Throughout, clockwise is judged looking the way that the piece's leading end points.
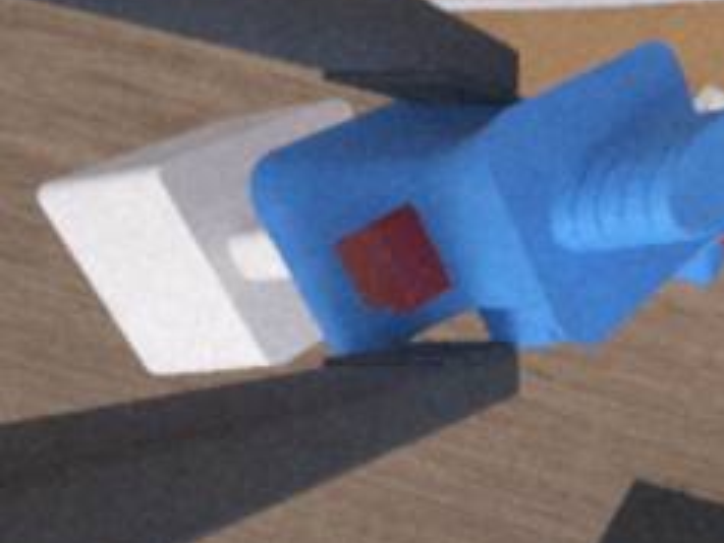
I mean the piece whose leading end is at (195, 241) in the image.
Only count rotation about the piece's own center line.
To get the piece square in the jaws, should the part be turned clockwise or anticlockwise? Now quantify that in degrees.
26 degrees clockwise

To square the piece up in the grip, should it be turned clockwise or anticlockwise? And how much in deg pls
26 degrees clockwise
